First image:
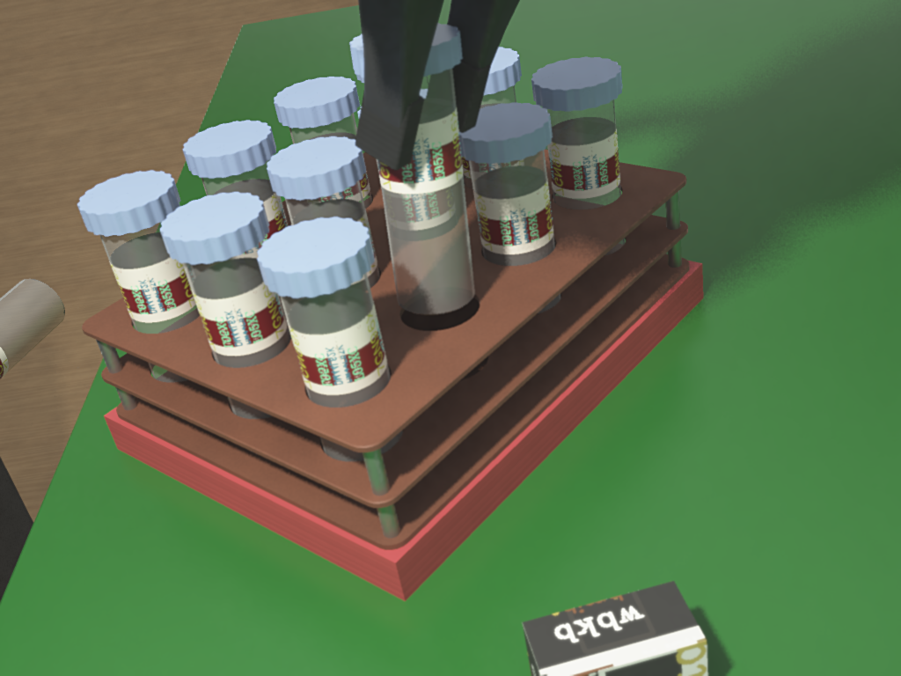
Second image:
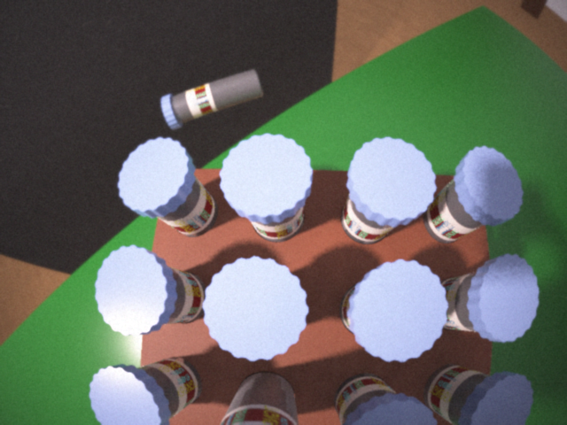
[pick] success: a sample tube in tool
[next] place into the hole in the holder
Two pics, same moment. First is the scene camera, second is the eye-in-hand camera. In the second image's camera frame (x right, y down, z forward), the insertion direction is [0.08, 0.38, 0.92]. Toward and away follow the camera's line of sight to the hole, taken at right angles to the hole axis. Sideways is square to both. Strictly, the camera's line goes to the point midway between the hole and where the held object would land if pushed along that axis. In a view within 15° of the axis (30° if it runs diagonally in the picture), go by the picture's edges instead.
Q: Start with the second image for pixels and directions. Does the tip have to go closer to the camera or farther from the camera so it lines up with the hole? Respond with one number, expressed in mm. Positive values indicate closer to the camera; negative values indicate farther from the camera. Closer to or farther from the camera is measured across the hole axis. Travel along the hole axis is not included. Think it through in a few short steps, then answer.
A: The second image: tip at (265, 397), hole at (266, 396)
The first image: tip at (436, 298), hole at (439, 308)
Let g be the gap along the axis, d the offset away from the second image's camera, and s the offset to the right in the second image
s ≈ 0.0 mm
In the second image it looks 0.1 mm out along the axis: 0.36 g + 0.93 d = 0.1
In the first image it looks 3.4 mm out along the axis: 0.86 g - 0.46 d + 0.24 s = 3.4
Solving: g = 3.3 mm, d = -1.2 mm
Answer: -1.2

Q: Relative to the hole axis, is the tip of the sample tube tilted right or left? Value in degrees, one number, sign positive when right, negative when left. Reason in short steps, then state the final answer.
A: Tip at (265, 397)
20 mm back along its center line: (263, 414)
If it were straight, that would be at (258, 413)
The difference has a component of 4.3 px right
At about 2.76 px/mm, that's 4.3 / 2.76 = 1.6 mm
Its rear end leans asin(1.6 / 20) = 5° that way, so its tip points left
Answer: -5
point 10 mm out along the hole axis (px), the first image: (434, 281)
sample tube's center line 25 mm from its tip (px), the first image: (427, 224)
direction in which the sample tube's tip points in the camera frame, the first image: [0.10, 0.86, 0.49]
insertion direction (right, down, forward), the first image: [0.15, 0.83, 0.54]
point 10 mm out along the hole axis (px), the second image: (262, 404)
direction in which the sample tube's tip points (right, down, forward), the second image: [0.00, 0.37, 0.93]
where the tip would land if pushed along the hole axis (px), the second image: (266, 394)
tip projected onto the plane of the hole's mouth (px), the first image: (438, 307)

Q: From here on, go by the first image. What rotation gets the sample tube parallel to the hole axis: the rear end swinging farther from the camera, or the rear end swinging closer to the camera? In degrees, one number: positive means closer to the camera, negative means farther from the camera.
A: +3
